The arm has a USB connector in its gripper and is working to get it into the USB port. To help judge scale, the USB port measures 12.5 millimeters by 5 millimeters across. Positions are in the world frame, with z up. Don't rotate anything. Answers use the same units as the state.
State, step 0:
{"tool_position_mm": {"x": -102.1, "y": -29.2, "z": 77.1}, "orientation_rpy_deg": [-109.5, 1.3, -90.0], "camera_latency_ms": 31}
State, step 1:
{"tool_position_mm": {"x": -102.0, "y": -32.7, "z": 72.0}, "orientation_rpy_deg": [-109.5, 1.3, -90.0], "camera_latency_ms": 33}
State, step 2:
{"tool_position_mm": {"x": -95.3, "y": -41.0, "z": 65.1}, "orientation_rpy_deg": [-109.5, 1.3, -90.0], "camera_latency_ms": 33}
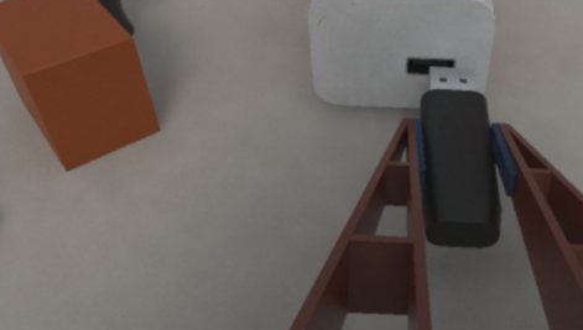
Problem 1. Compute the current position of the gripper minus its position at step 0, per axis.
{"x": 6.8, "y": -11.8, "z": -12.0}

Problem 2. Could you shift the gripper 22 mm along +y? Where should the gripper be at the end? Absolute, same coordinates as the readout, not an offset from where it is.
{"x": -95.3, "y": -19.0, "z": 65.1}

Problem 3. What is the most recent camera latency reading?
33 ms
